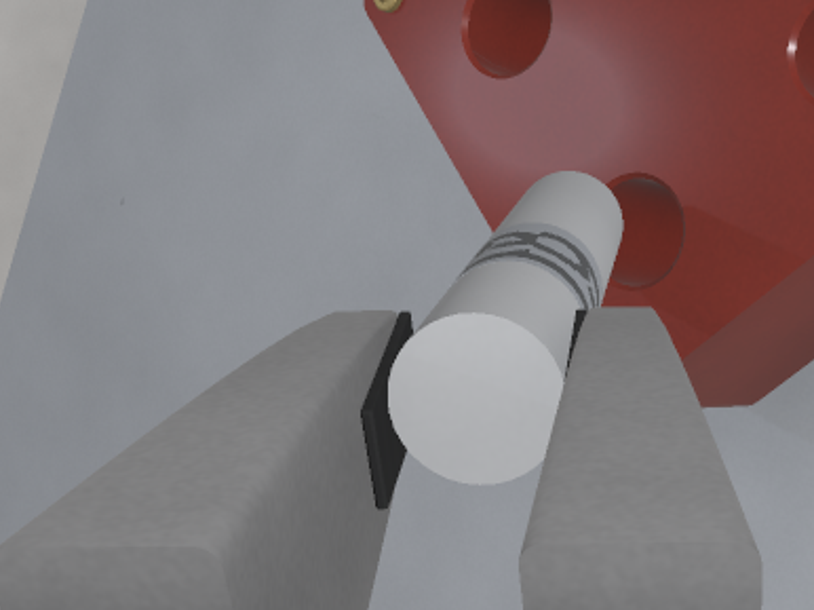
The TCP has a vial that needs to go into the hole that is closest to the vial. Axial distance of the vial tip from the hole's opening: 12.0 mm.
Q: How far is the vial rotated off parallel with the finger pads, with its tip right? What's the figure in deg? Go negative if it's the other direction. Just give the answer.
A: 0
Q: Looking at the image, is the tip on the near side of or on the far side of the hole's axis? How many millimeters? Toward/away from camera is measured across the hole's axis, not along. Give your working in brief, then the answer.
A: Tip at (570,223), hole at (633,231)
Gap along the axis ≈ 12.0 mm
Pushed straight in, it lands at (613,231)
Its miss has a component of 19.6 px to the far side
Scale that way ≈ 5.63 px/mm
Offset = 19.6 / 5.63 = 3.5 mm
Final answer: 3.5 mm to the far side
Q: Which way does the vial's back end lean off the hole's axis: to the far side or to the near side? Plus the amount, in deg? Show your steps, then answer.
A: Tip at (570,223)
50 mm back along its center line: (528,303)
If it were straight, that would be at (326,180)
The difference has a component of 174.3 px to the near side
At about 7.04 px/mm, that's 174.3 / 7.04 = 24.8 mm
Its back end leans asin(24.8 / 50) = 30° that way, so its tip points to the far side
Final answer: 30° to the near side
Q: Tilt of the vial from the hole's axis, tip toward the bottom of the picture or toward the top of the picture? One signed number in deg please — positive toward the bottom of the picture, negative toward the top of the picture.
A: -11
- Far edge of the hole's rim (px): (589,223)
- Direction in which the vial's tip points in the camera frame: [0.03, -0.31, 0.95]
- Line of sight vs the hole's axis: 31°
